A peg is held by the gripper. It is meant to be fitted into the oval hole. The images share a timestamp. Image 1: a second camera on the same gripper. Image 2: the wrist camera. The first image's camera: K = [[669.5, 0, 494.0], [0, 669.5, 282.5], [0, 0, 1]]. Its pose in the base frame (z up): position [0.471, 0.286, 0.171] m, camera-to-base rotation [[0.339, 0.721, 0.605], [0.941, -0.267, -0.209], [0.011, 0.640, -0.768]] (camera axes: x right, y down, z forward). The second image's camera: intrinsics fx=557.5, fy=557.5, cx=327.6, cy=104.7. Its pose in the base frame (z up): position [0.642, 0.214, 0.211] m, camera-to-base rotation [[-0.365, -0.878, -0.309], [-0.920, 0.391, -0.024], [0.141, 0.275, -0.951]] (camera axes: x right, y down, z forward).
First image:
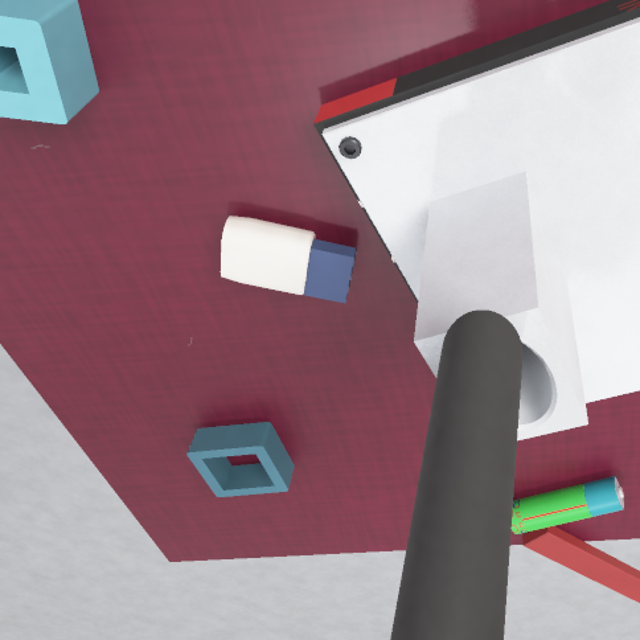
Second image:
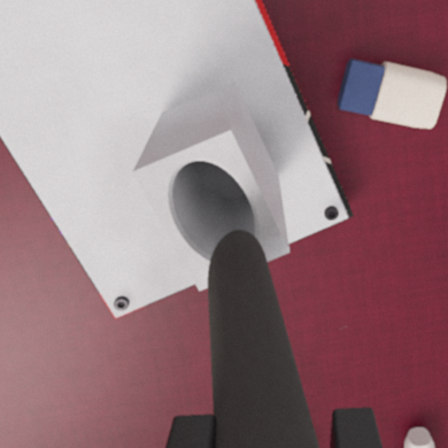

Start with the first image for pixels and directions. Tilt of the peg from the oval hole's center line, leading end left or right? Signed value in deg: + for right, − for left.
5

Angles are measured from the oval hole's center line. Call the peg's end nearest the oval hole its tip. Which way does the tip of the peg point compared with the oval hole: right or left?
Right

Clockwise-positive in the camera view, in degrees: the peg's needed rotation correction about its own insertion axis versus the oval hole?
-24°

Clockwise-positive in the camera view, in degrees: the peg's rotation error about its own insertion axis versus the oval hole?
24°

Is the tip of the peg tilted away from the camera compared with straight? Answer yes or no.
no

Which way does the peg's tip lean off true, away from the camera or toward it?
Toward

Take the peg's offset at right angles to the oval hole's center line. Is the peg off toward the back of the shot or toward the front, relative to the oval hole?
Toward the front
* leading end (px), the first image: (482, 357)
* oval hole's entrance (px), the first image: (506, 385)
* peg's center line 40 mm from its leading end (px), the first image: (458, 552)
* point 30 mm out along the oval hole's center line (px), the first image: (510, 503)
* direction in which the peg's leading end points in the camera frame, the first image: [0.08, -0.71, 0.70]
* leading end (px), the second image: (238, 280)
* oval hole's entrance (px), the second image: (214, 213)
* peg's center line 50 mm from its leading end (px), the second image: (258, 408)
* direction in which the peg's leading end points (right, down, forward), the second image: [-0.23, -0.17, 0.96]
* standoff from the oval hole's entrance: 7.2 mm
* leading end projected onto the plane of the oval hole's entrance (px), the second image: (238, 265)
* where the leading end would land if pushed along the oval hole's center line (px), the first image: (482, 332)
